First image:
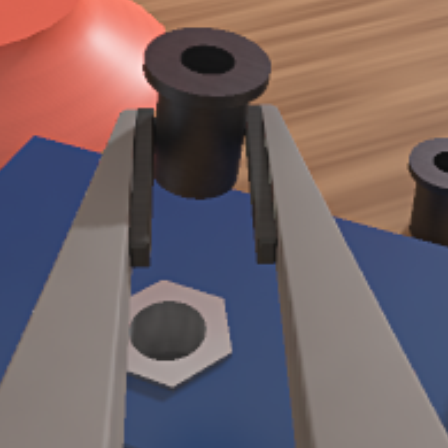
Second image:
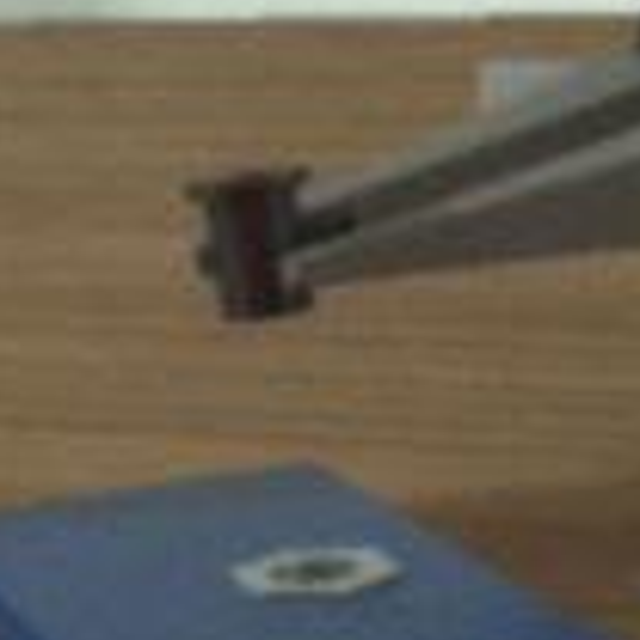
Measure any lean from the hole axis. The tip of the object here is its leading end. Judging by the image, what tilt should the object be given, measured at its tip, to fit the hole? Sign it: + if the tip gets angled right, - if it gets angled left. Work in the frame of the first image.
6.7°
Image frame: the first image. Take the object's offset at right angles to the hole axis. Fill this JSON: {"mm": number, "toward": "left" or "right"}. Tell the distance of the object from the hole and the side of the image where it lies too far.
{"mm": 5.6, "toward": "right"}
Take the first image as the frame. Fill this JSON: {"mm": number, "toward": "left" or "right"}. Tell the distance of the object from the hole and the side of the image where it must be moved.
{"mm": 5.6, "toward": "left"}
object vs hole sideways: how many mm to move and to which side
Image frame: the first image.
5.6 mm, left
